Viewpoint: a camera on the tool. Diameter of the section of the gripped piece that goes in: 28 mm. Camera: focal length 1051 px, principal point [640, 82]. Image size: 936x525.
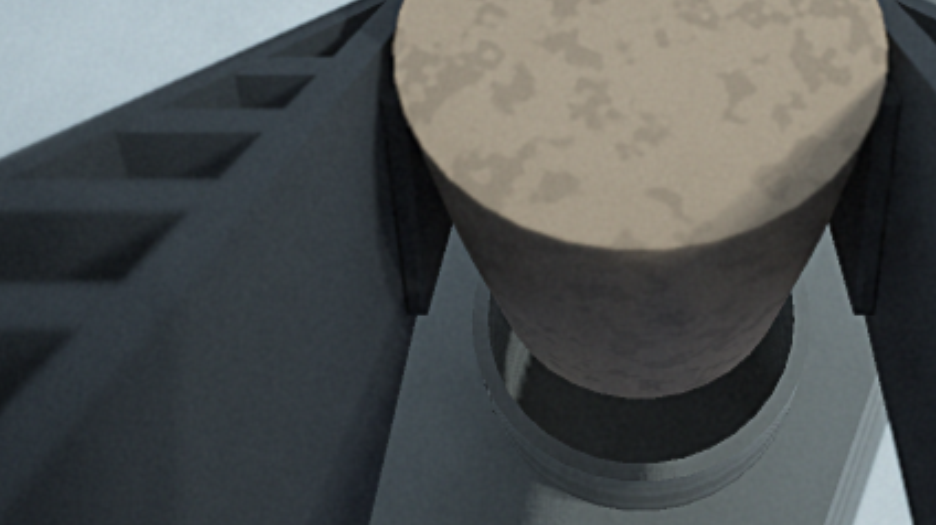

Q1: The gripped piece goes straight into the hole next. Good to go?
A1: Yes. It's lined up and straight, so slide it straight in.
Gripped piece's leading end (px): [640, 254]
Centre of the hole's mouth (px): [641, 307]
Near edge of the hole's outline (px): [641, 463]
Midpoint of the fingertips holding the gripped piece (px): [640, 84]
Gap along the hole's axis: 11.1 mm
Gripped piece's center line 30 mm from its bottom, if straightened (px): [640, 35]
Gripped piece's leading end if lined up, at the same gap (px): [641, 254]
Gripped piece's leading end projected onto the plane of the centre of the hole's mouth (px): [640, 307]
